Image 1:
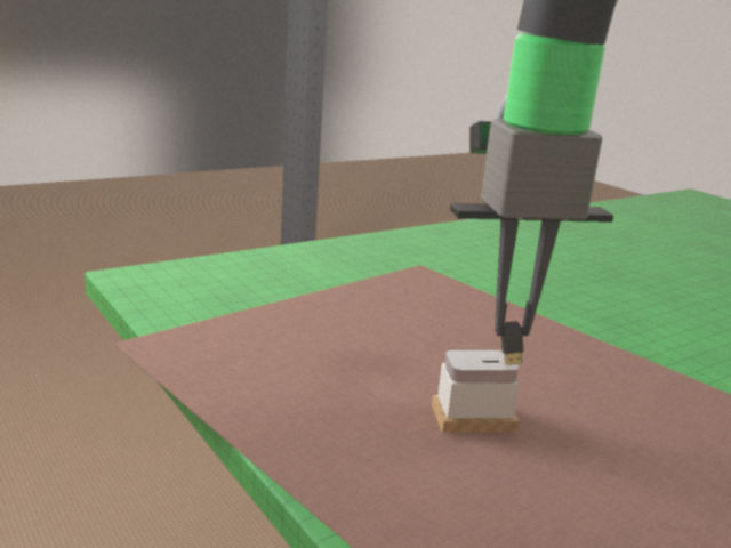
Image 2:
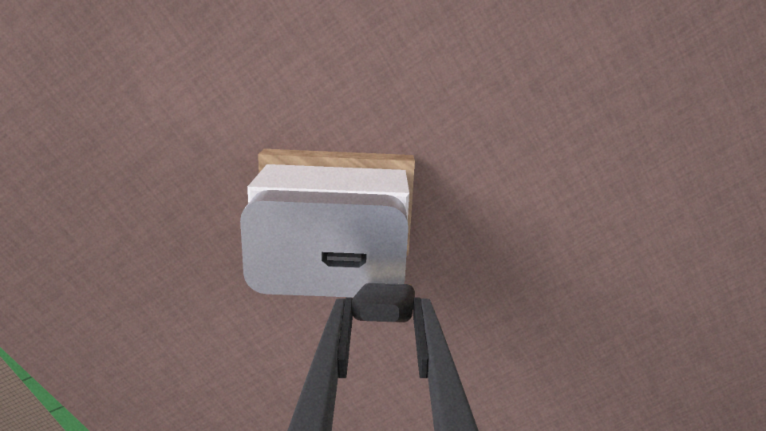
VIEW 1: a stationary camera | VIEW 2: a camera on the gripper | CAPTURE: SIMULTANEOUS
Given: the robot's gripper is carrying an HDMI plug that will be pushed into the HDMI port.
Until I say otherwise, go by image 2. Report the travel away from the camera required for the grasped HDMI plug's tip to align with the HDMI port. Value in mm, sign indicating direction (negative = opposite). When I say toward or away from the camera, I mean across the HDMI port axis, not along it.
-9
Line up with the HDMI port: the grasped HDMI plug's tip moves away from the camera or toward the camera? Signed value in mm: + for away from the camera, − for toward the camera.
-9
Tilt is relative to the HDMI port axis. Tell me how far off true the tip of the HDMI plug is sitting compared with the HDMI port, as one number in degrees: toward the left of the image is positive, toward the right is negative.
-7°
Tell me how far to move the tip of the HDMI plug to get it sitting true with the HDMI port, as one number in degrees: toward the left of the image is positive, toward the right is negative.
7°
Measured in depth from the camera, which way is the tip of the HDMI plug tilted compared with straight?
Away from the camera
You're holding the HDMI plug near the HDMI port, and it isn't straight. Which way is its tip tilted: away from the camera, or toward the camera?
away
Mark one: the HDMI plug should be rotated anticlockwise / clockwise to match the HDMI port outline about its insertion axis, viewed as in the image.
clockwise
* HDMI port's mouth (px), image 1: [490, 361]
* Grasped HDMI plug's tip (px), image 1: [513, 364]
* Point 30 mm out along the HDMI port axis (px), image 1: [495, 327]
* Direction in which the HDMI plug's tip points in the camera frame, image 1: [0.08, 0.99, 0.06]
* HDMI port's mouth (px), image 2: [344, 259]
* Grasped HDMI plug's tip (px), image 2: [390, 290]
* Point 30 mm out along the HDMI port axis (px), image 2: [336, 307]
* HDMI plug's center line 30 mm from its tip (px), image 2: [381, 309]
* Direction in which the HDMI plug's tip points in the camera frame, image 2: [0.10, -0.03, 0.99]
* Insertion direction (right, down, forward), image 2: [0.00, -0.35, 0.94]
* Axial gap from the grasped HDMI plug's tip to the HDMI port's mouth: 3 mm
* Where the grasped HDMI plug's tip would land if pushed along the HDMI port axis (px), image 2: [390, 286]
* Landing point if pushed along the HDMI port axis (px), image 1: [513, 367]
